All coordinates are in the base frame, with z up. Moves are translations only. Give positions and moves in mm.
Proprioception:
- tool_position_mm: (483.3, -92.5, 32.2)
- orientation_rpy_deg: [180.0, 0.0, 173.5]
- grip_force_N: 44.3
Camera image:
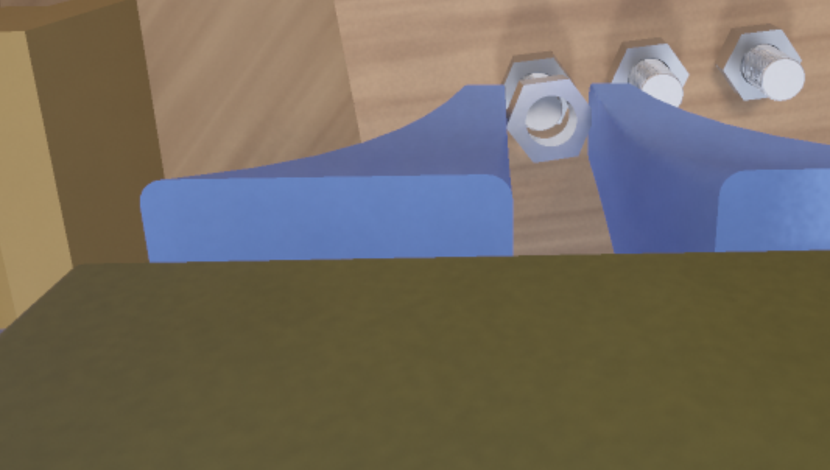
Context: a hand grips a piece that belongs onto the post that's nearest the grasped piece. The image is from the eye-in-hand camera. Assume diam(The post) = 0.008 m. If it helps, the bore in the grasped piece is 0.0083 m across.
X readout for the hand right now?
483.3 mm
